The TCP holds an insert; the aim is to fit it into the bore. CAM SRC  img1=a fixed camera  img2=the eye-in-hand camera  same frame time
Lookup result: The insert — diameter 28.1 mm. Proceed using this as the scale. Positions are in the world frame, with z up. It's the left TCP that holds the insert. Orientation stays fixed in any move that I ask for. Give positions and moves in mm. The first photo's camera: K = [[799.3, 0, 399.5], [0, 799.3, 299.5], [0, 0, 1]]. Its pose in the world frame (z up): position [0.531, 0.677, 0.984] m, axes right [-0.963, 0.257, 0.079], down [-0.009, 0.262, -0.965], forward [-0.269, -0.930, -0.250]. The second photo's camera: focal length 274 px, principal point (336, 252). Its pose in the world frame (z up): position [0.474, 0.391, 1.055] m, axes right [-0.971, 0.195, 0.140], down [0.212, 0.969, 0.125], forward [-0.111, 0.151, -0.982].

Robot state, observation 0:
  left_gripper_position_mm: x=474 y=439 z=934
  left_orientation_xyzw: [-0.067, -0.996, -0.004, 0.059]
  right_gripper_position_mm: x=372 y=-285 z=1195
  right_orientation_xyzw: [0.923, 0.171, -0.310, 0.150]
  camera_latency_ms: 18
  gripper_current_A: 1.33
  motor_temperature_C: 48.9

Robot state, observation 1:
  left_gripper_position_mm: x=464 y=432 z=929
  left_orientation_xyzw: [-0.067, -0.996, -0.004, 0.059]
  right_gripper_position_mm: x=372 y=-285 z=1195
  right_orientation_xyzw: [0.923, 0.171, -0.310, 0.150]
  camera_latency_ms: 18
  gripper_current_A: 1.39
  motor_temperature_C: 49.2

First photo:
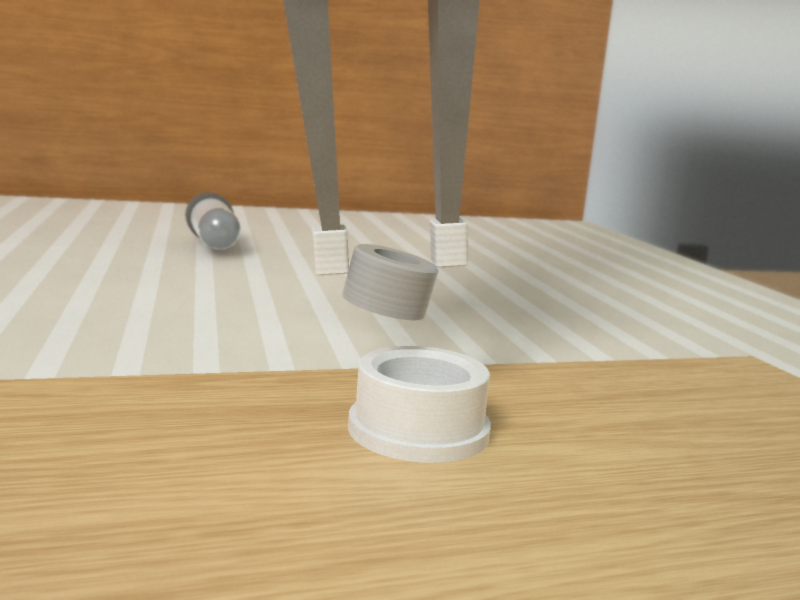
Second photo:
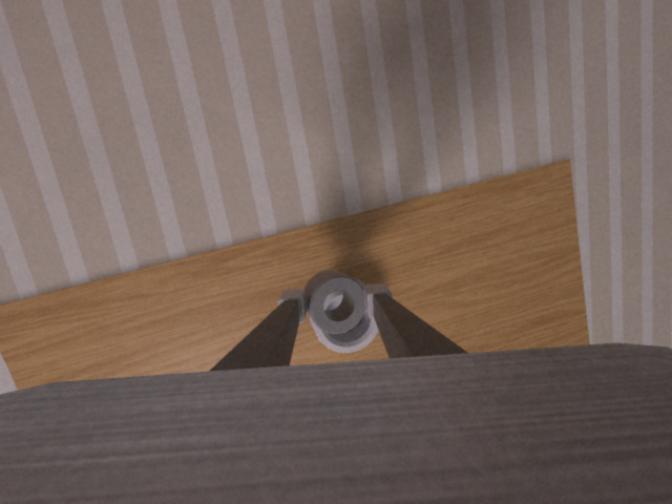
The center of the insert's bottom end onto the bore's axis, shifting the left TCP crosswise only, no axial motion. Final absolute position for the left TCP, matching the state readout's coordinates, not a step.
x=455 y=453 z=929
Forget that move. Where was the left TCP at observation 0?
x=474 y=439 z=934
